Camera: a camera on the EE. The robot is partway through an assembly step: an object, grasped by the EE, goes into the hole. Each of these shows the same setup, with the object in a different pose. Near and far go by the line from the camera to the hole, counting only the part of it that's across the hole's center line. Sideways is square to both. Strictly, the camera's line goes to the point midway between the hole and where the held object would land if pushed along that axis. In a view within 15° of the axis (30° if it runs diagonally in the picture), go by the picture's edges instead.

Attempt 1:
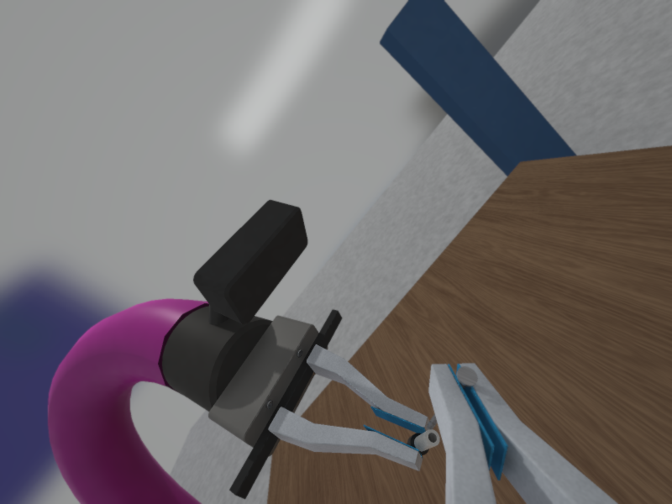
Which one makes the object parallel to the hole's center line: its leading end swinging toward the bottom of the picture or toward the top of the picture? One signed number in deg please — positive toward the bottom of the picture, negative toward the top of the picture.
-6

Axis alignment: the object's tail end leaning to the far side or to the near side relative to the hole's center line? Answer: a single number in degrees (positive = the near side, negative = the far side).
0

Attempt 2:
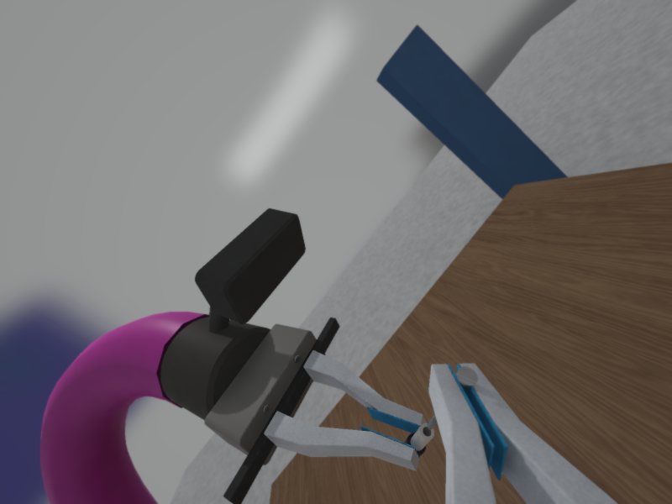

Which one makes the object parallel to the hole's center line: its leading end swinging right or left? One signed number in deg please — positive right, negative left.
-2

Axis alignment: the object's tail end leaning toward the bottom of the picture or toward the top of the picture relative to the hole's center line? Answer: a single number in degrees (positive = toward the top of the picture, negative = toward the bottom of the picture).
0

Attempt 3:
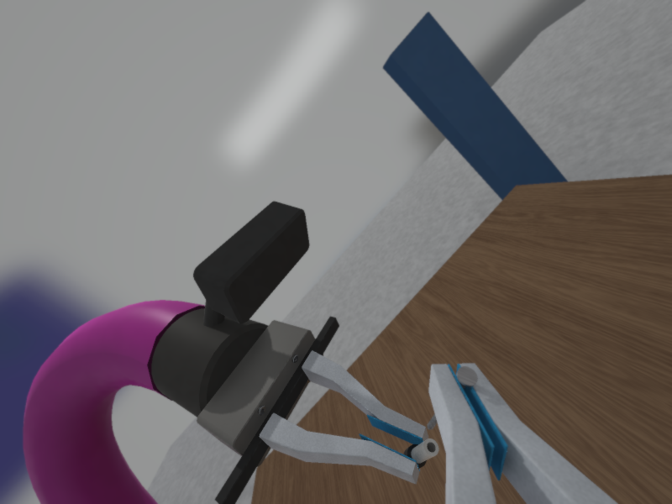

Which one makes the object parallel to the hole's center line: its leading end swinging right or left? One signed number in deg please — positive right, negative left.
-5

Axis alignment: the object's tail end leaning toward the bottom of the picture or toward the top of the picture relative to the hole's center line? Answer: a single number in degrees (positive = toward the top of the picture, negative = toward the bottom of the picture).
2

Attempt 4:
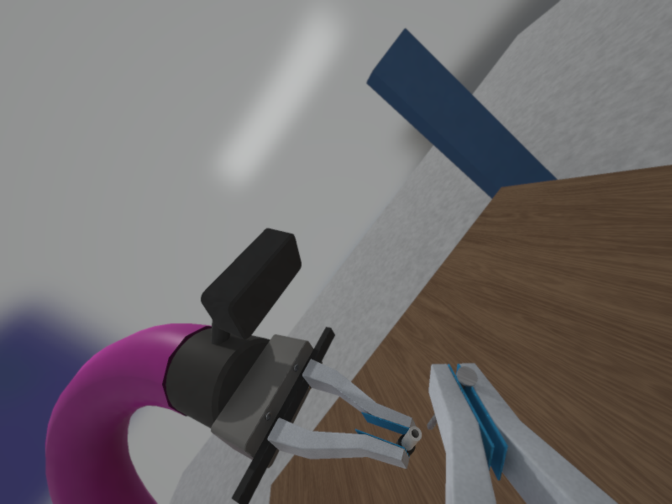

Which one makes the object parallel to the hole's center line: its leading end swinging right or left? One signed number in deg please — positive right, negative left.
-2

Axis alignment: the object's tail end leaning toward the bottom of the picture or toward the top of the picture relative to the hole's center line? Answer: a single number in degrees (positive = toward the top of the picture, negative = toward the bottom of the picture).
0

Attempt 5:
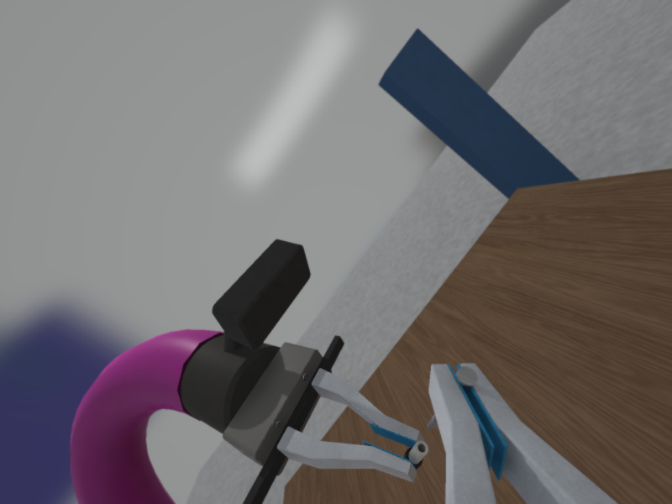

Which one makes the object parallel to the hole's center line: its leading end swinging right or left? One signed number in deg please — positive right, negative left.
0

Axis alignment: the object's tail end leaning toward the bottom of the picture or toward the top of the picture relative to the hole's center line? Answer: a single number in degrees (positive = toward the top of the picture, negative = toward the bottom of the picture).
0

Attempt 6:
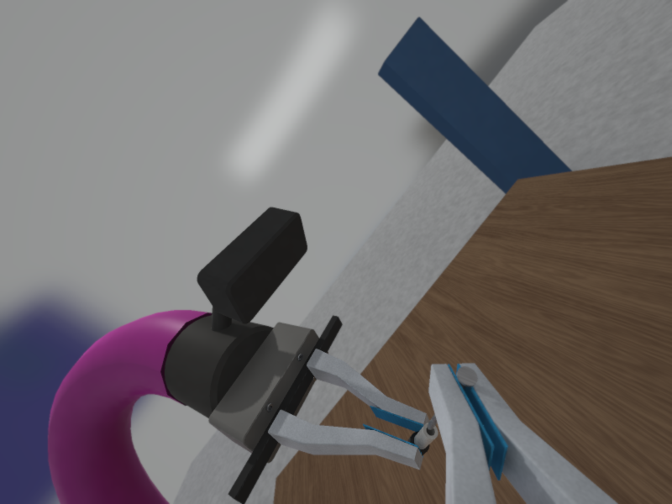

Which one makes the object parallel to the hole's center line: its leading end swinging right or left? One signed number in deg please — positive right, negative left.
-1

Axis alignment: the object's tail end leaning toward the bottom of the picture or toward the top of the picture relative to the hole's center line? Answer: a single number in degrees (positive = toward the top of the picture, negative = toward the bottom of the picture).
1

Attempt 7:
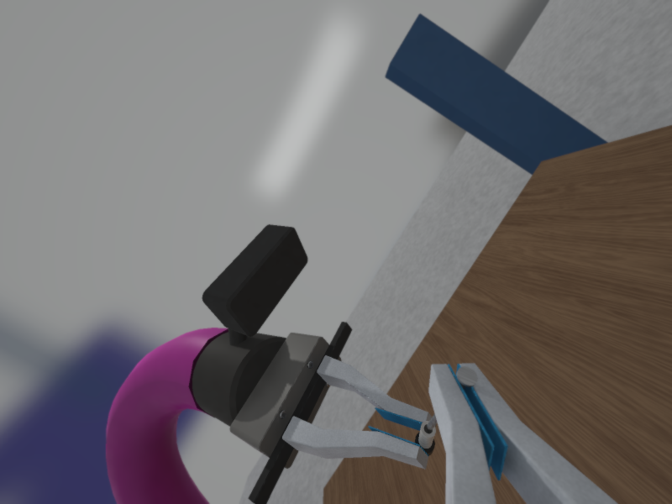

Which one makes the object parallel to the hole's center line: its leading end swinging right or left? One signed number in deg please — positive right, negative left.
7
